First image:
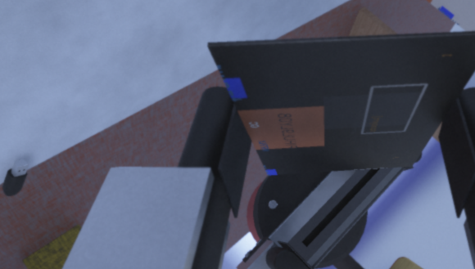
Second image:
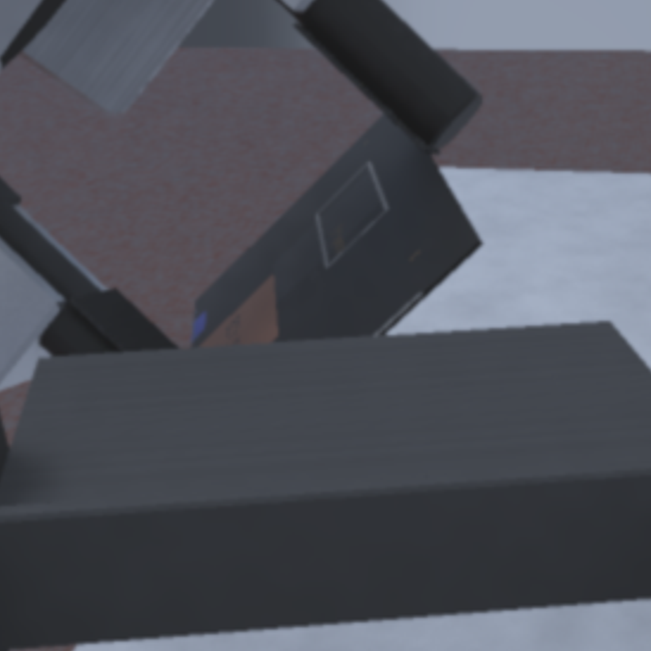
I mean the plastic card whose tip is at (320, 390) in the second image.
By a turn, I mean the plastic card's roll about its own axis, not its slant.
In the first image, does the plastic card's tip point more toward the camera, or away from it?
Away
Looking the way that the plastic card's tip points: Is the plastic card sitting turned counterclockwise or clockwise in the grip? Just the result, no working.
Counterclockwise
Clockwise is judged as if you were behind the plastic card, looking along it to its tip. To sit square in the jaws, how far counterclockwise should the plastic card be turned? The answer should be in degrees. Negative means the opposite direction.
-4
